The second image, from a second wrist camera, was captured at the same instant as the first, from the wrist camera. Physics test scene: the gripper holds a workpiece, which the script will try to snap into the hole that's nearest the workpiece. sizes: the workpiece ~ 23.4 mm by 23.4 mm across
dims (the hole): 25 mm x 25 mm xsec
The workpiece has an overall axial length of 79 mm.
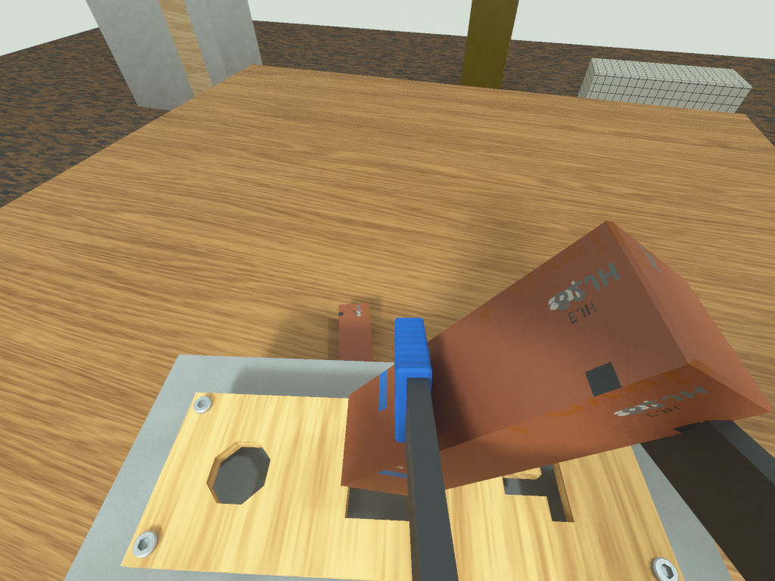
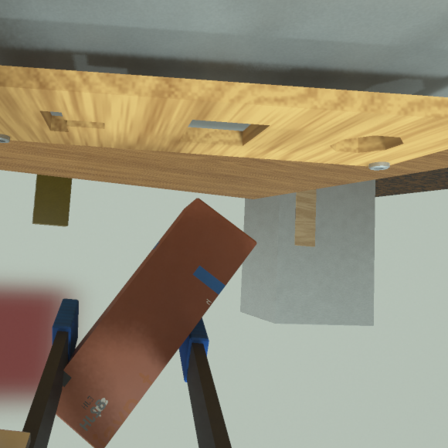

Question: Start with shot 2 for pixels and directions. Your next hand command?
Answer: Tilt the workpiece's back end 32° right and 12° away from the camera, pivoting on its leading end. Turn it 2° clockwise, as seen from its back end. Move the workpiece 0.8 mm left and 0.7 mm towards the camera. Then slide it straight in.
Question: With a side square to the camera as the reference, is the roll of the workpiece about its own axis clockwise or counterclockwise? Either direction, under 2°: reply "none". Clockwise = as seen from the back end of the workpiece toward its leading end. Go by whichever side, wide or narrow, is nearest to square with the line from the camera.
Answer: Clockwise
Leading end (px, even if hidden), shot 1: (380, 445)
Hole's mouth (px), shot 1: (384, 477)
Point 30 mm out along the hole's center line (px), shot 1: (383, 448)
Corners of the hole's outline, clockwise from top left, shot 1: (353, 439), (420, 442), (421, 521), (344, 518)
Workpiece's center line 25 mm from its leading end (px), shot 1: (437, 420)
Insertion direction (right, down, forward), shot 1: [0.00, 0.67, 0.74]
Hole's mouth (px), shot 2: (219, 134)
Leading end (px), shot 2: (217, 223)
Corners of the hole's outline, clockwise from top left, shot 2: (192, 119), (270, 125), (242, 146), (178, 141)
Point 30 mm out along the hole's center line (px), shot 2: (215, 218)
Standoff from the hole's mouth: 31.5 mm
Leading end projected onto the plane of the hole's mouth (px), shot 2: (222, 134)
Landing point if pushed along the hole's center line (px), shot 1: (382, 476)
